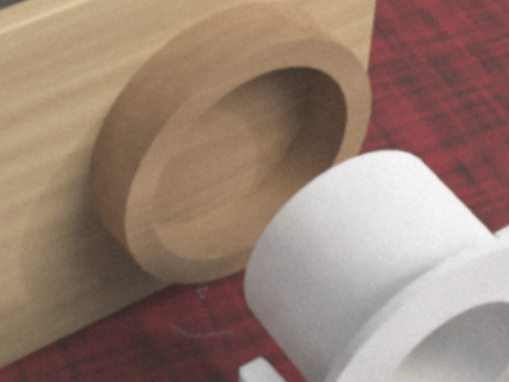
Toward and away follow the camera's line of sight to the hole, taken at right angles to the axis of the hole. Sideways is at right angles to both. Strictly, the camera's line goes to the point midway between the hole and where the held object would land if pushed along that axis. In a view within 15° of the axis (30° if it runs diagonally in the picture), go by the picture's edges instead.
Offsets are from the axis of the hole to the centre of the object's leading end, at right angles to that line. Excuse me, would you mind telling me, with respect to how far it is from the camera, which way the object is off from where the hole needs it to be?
Too near the camera

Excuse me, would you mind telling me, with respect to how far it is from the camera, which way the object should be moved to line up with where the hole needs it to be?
Farther from the camera

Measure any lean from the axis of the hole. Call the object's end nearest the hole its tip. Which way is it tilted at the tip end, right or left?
right

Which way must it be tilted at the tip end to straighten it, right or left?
left

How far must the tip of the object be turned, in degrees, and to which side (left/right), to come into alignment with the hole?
3 degrees, left

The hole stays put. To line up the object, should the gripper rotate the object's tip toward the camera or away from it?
Rotate the tip 2° toward the camera.

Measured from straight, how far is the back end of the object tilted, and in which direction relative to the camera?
2°, toward the camera

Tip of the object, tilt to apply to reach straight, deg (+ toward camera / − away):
2°
